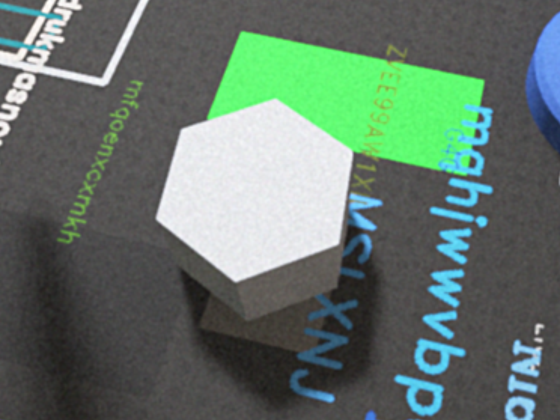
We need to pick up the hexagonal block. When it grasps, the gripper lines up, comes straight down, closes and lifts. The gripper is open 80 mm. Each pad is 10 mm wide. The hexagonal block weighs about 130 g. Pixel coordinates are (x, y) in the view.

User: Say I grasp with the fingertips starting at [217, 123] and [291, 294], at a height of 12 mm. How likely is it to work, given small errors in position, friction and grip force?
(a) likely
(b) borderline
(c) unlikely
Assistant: b
